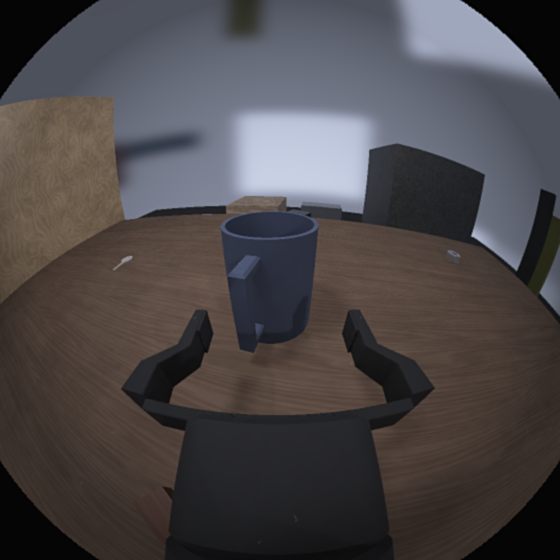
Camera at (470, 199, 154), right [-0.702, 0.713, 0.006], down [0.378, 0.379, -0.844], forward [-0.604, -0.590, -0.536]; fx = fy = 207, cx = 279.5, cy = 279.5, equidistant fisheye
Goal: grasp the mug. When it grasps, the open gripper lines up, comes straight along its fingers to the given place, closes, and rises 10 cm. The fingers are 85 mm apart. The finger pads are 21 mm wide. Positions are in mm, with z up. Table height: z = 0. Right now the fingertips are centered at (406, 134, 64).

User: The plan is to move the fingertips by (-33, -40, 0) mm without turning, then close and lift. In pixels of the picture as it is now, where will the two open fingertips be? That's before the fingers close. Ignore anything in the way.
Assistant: (220, 278) and (323, 278)

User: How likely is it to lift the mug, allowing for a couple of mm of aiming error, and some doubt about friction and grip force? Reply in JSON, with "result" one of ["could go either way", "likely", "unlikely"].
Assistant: {"result": "likely"}
